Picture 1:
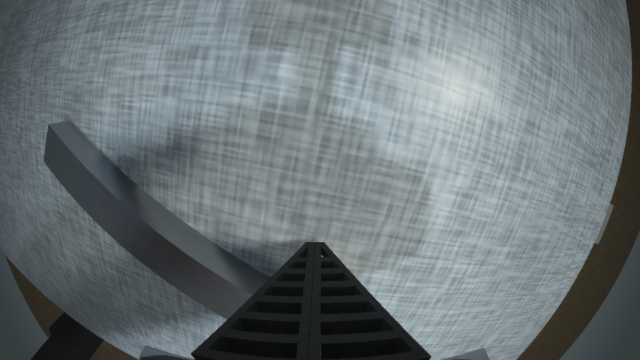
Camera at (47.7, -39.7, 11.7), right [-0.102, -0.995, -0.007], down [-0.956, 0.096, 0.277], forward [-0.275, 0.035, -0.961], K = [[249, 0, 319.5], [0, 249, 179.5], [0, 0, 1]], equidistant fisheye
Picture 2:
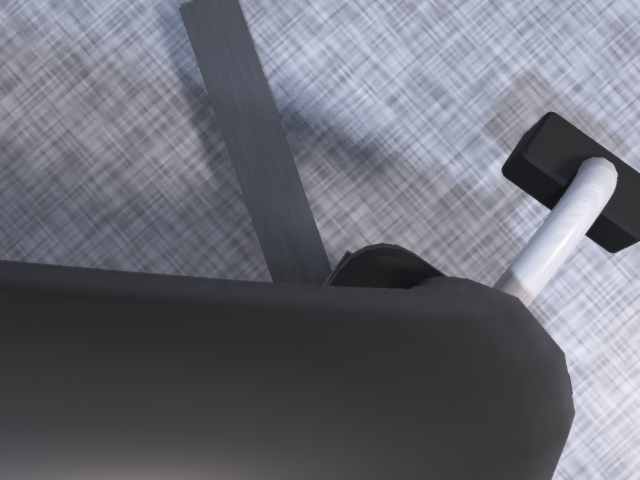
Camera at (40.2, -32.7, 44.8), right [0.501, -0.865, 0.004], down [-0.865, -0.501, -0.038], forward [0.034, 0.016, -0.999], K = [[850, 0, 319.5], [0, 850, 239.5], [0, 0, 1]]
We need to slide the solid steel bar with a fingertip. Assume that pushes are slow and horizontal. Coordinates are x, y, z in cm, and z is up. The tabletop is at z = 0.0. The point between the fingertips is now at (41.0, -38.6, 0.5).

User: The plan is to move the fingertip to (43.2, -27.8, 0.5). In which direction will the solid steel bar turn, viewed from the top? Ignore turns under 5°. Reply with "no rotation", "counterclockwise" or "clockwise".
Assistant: no rotation

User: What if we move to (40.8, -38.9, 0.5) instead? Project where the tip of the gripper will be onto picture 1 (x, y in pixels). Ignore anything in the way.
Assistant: (319, 248)

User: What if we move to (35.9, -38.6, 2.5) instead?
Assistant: (324, 337)

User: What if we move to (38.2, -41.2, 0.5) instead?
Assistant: (365, 282)
